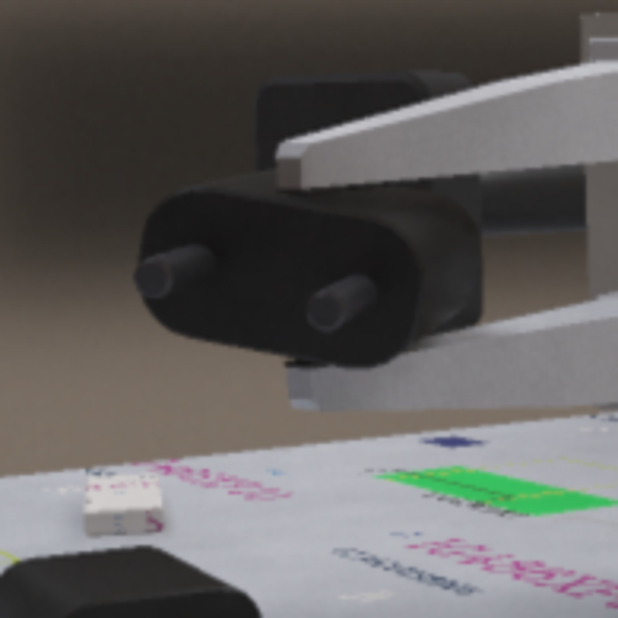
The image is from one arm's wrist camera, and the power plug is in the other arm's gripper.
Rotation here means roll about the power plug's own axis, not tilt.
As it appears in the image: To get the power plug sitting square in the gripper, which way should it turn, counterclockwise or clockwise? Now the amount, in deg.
Counterclockwise, 12°
